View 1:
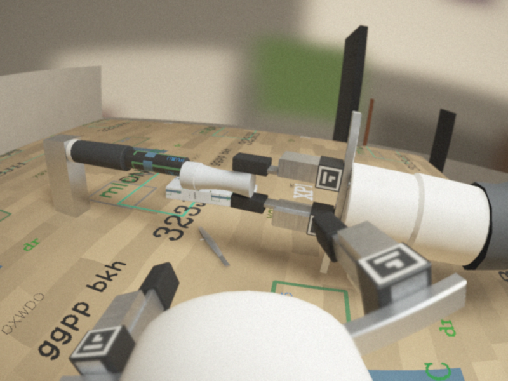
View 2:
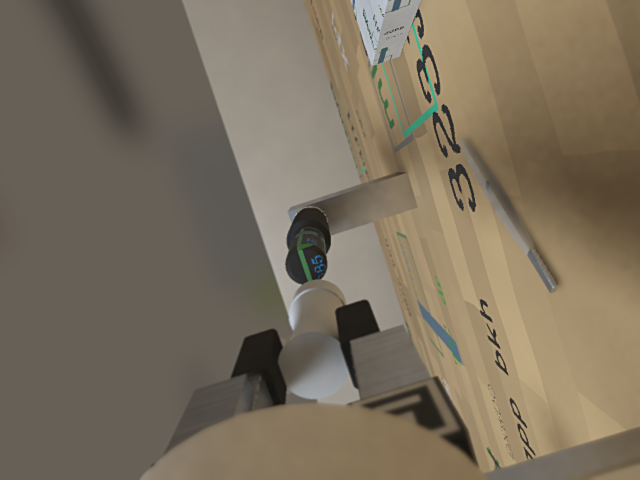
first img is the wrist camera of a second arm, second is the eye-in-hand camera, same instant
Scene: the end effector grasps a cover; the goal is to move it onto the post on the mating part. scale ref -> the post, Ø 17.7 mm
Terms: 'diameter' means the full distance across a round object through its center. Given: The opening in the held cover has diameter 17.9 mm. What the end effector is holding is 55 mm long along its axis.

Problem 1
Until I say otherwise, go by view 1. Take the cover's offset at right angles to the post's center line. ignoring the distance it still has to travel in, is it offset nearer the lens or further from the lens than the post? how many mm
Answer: nearer the lens, 14.9 mm
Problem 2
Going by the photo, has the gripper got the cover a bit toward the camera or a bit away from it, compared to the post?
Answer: A bit toward the camera, 14.9 mm.
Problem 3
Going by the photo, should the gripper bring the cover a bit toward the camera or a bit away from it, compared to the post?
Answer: A bit away from the camera, 14.9 mm.
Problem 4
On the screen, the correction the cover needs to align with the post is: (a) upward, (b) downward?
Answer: (a) upward
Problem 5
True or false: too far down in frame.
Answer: True
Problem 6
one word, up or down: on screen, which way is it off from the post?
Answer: down
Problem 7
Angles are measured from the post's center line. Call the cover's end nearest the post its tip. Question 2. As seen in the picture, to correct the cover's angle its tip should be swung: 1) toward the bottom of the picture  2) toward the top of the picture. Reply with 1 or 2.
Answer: 2
